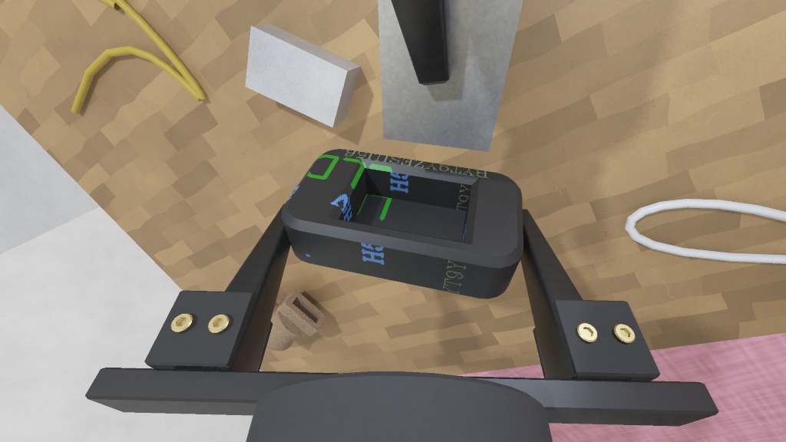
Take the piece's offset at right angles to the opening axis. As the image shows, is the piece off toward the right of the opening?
Yes
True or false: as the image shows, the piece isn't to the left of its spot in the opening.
True
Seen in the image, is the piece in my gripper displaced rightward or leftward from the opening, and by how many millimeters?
Rightward, 6.8 mm
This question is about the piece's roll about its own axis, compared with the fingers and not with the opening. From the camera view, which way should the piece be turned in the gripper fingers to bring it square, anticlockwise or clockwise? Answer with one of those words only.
clockwise
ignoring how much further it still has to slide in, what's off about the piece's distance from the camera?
it's too far
